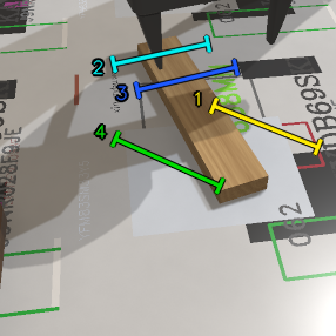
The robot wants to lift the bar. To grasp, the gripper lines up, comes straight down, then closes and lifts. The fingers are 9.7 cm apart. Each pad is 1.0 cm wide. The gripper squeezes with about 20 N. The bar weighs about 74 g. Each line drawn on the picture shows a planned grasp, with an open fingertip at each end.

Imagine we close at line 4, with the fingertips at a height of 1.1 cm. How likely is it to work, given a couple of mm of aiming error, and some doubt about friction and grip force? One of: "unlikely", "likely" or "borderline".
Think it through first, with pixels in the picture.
Open fingertips: (115, 139) and (219, 185)
Way in: a finger hits the bar at (218, 185).
Answer: unlikely
